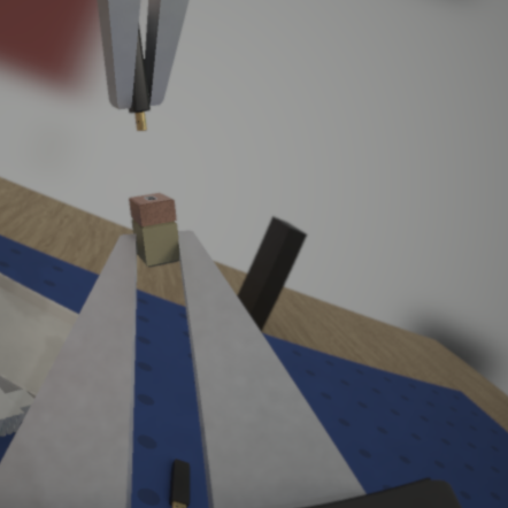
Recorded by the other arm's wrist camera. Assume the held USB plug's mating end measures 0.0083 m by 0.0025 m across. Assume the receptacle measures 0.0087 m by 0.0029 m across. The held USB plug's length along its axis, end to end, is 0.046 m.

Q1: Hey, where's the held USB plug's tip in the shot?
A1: (141, 130)

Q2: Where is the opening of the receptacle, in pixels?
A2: (150, 198)

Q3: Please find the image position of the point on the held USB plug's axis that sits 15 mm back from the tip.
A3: (136, 90)

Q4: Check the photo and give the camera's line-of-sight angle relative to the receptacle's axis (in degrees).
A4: 80

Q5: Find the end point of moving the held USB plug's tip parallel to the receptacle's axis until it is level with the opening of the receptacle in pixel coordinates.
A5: (150, 198)

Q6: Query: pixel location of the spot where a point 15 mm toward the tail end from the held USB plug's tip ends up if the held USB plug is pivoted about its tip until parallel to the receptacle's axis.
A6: (136, 90)

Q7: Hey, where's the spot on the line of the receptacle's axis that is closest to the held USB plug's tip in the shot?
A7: (142, 130)

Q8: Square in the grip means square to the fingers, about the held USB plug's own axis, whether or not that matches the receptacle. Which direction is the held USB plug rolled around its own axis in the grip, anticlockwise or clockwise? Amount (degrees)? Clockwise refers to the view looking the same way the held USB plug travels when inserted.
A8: 22 degrees clockwise

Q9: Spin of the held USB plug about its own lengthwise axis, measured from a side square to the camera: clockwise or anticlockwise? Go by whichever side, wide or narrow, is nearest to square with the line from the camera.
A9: Anticlockwise

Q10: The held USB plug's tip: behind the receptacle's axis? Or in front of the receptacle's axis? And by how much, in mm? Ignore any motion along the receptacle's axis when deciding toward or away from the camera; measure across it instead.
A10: Unclear from this view: somewhere between 4.0 mm in front and 7.0 mm behind. I'd look again from closer, or from another side.

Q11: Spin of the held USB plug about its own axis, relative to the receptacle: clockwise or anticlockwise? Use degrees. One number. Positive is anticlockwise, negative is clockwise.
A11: 0
